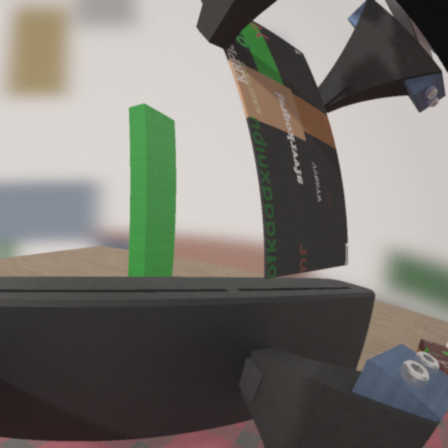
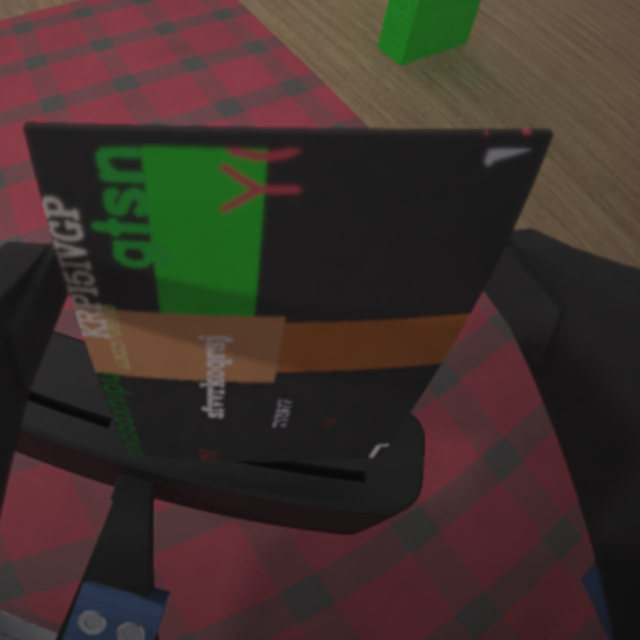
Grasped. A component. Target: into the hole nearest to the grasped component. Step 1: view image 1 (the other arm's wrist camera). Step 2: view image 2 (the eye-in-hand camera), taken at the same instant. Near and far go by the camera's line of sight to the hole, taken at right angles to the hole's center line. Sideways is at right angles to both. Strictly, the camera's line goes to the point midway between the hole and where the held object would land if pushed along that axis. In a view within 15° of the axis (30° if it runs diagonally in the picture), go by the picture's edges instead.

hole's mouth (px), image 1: (307, 288)
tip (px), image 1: (317, 270)
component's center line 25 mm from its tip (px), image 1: (312, 184)
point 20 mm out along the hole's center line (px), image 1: (312, 220)
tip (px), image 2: (254, 459)
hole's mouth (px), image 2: (245, 458)
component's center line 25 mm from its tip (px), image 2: (263, 414)
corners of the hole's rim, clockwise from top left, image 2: (126, 422), (366, 471), (365, 482), (122, 432)
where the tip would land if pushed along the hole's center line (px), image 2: (251, 466)
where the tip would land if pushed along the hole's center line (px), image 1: (314, 289)
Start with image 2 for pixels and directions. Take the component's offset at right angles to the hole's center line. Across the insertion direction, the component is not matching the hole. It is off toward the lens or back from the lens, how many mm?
Toward the lens, 1 mm.
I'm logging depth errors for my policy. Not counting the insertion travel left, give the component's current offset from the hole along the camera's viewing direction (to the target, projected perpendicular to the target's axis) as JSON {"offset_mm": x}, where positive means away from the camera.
{"offset_mm": -1}
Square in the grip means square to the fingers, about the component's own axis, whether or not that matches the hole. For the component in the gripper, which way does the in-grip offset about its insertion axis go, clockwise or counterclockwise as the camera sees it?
clockwise
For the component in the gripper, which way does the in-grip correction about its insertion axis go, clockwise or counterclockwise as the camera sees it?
counterclockwise
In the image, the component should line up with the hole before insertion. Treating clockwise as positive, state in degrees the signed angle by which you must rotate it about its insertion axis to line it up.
+11°
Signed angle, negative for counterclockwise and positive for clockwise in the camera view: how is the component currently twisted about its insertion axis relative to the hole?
-11°
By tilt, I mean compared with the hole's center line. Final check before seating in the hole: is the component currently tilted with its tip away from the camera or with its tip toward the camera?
It is tilted with its tip 3° toward the camera.
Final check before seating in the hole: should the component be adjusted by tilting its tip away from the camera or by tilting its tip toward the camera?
It should be adjusted by tilting its tip 3° away from the camera.
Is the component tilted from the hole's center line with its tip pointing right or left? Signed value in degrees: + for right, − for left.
5
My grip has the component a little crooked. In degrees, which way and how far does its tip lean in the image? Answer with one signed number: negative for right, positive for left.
-5°
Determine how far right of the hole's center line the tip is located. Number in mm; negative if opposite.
2
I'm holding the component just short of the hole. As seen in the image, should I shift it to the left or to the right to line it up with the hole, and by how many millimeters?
To the left, 2 mm
